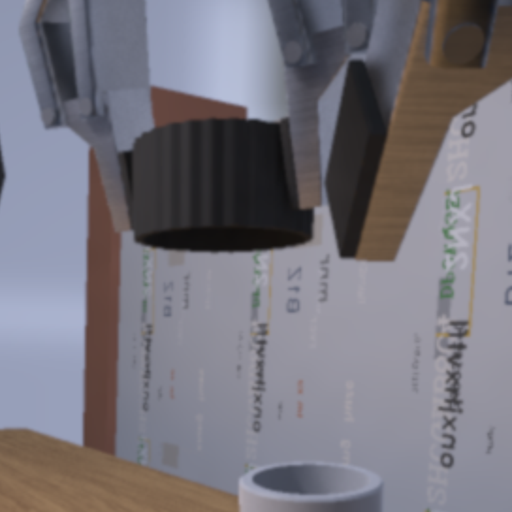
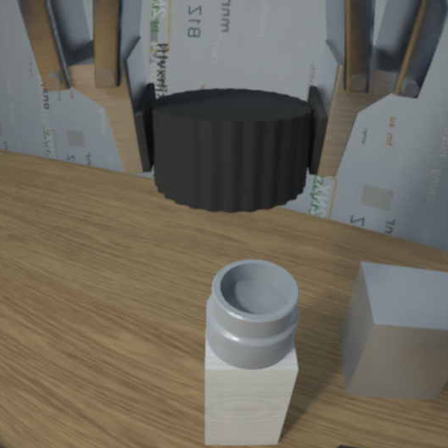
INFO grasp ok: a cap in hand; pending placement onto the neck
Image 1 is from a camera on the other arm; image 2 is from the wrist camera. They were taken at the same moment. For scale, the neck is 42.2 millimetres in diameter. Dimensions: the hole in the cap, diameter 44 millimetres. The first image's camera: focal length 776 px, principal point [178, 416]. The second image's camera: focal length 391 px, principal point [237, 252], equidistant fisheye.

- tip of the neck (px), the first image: [310, 478]
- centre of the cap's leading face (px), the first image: [222, 240]
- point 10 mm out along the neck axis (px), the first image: [310, 445]
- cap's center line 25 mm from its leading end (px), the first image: [223, 146]
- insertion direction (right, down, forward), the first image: [0.03, 0.98, 0.18]
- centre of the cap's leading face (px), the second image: [230, 178]
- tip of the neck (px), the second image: [256, 287]
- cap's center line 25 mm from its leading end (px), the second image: [231, 102]
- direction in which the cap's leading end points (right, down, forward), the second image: [-0.02, 0.83, 0.56]
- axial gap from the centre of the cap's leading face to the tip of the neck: 69.4 mm
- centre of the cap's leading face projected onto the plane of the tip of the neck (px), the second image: [222, 318]
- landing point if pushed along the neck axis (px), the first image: [228, 487]
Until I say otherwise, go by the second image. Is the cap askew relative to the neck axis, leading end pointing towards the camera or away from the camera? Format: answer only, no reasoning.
towards
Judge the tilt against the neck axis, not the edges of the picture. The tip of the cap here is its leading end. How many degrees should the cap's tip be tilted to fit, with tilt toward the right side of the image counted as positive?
-3°
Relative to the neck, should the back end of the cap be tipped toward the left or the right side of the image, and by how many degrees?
Toward the right side, 3 degrees
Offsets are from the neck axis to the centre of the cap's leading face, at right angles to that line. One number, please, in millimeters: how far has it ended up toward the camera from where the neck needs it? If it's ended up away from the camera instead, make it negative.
+21.6 mm
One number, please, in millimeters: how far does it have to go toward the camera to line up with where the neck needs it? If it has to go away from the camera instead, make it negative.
-21.6 mm
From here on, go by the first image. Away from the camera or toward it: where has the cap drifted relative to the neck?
Toward it
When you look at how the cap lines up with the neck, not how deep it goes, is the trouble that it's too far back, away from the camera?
No
